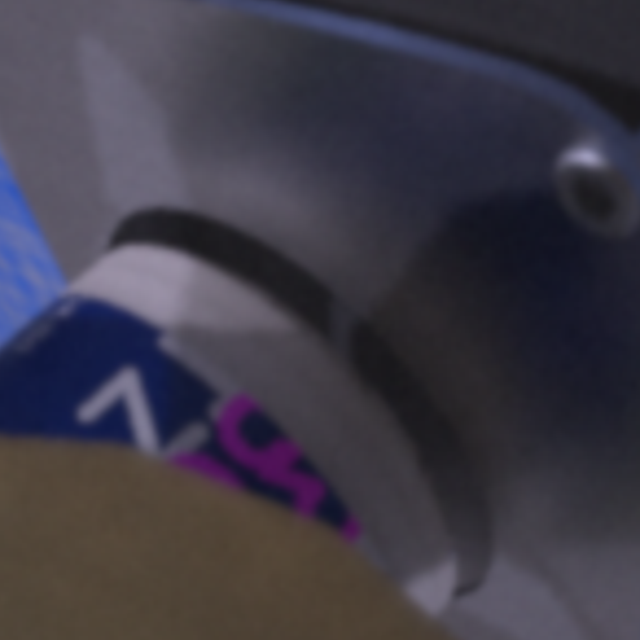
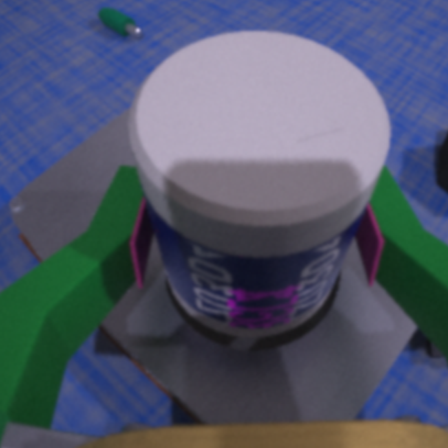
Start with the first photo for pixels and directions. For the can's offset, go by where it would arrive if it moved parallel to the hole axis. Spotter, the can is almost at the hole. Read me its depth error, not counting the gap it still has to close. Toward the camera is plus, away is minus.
-1.9 mm

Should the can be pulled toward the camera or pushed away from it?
pulled

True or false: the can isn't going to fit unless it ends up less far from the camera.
True
